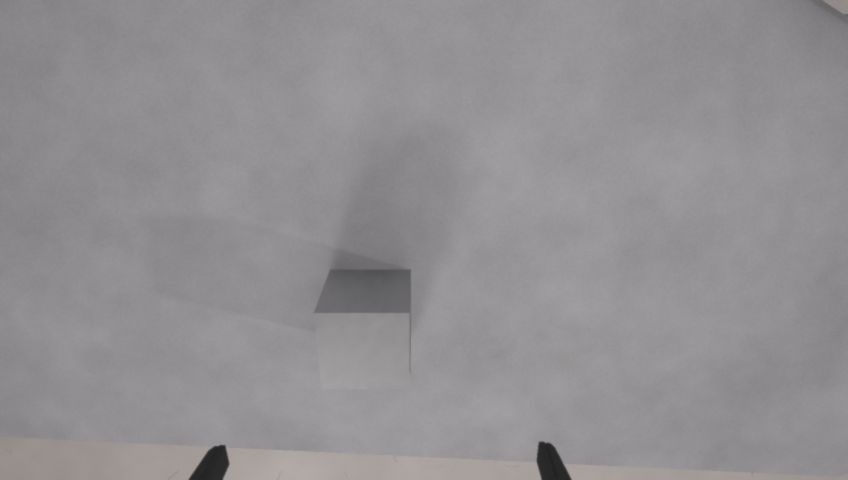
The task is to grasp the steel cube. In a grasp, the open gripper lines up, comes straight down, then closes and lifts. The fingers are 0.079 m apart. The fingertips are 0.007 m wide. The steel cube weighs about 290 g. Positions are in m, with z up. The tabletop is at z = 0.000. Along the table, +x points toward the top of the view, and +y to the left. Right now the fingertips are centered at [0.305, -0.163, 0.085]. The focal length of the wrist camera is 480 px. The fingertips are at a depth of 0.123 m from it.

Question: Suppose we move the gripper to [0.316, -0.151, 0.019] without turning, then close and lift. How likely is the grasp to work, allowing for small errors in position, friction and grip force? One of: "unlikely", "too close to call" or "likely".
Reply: too close to call

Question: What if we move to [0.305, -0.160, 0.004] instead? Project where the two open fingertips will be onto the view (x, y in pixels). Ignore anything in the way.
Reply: [291, 294] and [483, 292]

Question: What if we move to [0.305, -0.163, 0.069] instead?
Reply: [249, 407] and [524, 404]

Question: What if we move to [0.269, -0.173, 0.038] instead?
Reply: [316, 423] and [527, 421]

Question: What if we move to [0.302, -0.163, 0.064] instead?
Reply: [255, 403] and [520, 401]

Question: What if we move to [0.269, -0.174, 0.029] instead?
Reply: [322, 404] and [522, 402]
